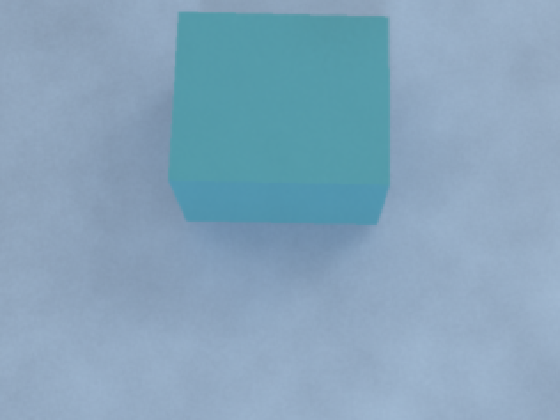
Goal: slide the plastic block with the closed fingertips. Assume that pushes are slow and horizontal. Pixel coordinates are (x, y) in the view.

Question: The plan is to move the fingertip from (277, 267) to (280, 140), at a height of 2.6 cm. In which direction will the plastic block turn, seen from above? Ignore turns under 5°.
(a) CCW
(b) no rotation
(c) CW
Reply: b
